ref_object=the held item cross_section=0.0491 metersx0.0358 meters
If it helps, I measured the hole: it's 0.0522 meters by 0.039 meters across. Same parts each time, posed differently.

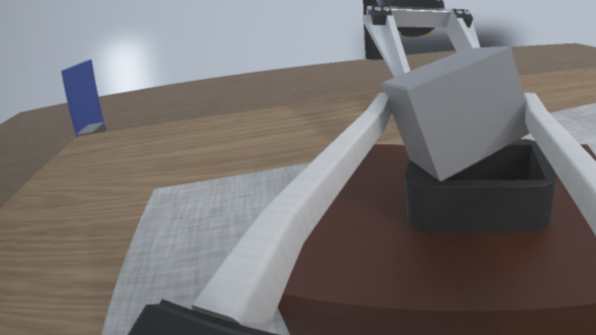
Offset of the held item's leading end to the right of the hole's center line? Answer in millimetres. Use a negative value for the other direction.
-7.3
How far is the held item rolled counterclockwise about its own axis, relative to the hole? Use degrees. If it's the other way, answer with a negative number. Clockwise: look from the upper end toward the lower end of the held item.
30

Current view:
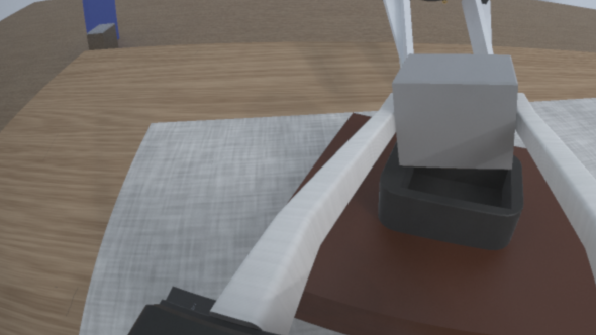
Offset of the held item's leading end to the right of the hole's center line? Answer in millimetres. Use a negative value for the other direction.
-3.9
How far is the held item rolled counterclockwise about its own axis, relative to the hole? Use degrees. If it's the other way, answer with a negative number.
3

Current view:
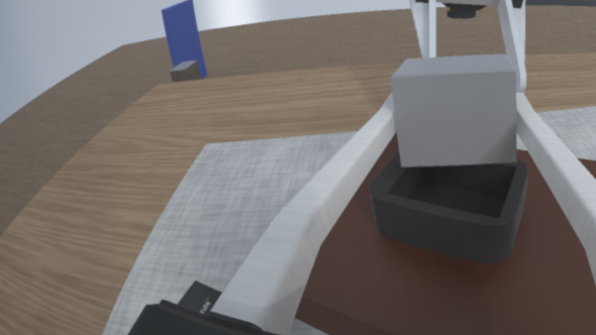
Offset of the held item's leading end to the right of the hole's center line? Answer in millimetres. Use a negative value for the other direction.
2.3
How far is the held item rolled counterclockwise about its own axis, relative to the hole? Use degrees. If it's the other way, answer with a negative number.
17
